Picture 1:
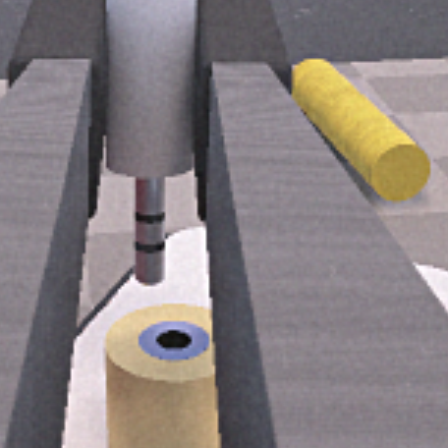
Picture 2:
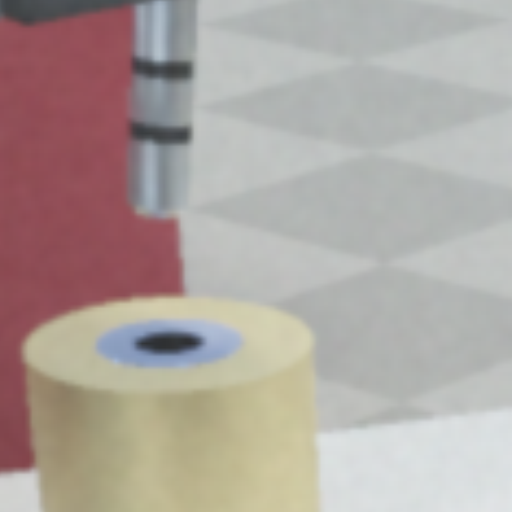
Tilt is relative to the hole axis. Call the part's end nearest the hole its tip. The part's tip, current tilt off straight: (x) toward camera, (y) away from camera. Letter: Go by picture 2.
x
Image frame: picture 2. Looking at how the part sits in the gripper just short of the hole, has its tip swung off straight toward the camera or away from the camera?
Its tip has swung 4° toward the camera.
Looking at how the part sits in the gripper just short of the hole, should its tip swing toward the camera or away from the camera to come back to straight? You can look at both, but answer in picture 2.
Its tip should swing 4° away from the camera.
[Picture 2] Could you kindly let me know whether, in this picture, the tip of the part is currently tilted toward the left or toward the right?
The tip is tilted toward the left.
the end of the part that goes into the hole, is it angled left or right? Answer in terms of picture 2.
left
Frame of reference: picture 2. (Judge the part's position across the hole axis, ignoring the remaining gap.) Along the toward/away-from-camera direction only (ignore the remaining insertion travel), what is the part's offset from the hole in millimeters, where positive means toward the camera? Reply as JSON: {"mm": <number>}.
{"mm": -3.3}
